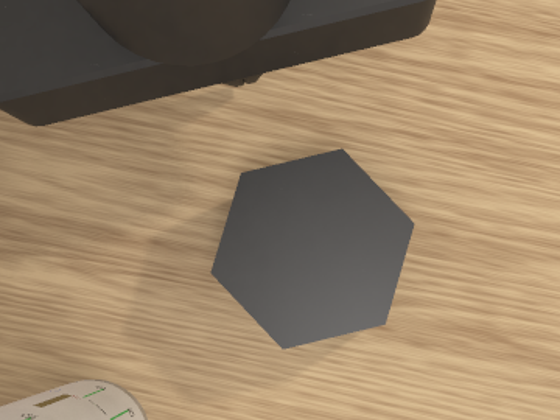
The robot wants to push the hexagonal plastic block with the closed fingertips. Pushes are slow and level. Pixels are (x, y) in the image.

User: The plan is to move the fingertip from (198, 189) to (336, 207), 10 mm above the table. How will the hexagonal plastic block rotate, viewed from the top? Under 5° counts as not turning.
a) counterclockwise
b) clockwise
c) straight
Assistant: b

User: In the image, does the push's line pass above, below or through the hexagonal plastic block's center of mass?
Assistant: Above it

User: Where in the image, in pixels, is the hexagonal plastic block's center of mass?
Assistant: (314, 251)

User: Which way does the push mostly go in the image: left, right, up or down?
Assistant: right
